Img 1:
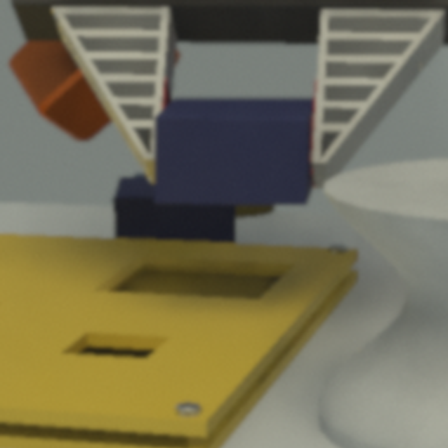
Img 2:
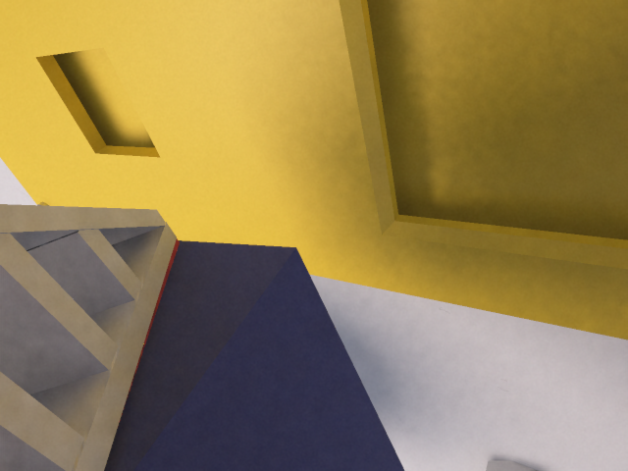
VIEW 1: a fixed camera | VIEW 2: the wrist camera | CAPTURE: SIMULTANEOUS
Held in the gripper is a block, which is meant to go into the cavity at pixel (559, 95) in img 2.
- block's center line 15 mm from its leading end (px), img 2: (157, 457)
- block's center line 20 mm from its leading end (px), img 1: (238, 117)
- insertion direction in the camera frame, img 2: [0.47, -0.65, 0.60]
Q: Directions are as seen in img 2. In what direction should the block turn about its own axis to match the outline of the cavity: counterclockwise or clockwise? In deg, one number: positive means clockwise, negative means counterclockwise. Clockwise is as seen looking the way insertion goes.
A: 7.5
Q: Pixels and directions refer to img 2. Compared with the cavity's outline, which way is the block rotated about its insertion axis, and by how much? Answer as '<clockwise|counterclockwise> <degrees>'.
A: counterclockwise 7.5
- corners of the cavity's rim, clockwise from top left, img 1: (101, 289), (144, 258), (287, 265), (254, 297)
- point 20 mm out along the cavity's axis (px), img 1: (196, 210)
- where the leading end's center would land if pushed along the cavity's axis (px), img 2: (333, 208)
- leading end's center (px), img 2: (232, 351)
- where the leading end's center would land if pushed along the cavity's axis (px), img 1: (237, 305)
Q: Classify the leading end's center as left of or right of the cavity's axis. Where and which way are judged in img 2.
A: left
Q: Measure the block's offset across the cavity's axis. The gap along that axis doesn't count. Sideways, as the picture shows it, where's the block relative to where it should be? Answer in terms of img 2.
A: Too far left
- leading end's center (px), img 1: (237, 191)
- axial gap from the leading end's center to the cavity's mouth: 31.7 mm
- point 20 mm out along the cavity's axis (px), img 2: (531, 203)
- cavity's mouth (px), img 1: (196, 277)
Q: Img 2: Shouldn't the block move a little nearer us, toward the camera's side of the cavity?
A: Yes
